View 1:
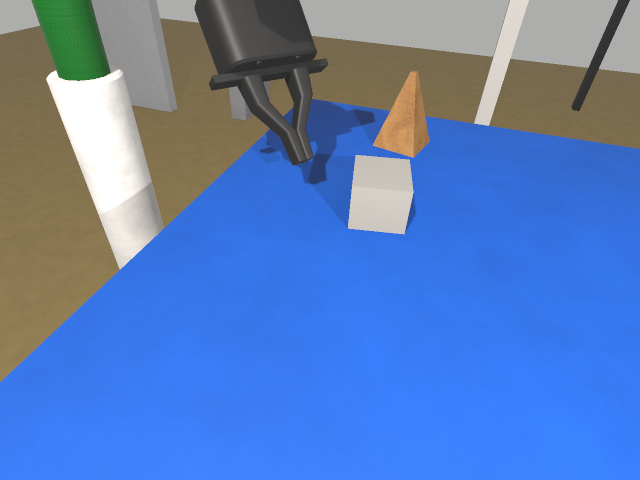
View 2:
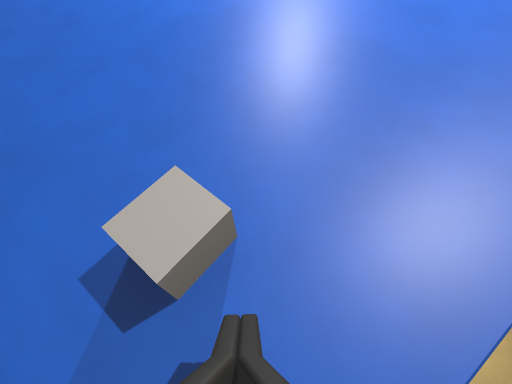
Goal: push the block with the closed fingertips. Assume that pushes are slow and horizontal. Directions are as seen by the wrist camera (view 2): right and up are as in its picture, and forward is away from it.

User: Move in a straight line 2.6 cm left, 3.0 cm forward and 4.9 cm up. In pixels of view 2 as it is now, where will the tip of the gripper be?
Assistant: (195, 212)

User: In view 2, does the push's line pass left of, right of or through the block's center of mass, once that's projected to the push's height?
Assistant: Right of it

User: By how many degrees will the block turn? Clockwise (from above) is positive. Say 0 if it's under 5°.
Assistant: -29

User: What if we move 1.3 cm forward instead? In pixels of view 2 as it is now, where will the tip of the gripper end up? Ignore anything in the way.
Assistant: (242, 317)

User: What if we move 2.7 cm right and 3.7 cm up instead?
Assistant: (302, 244)

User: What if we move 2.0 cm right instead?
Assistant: (287, 330)
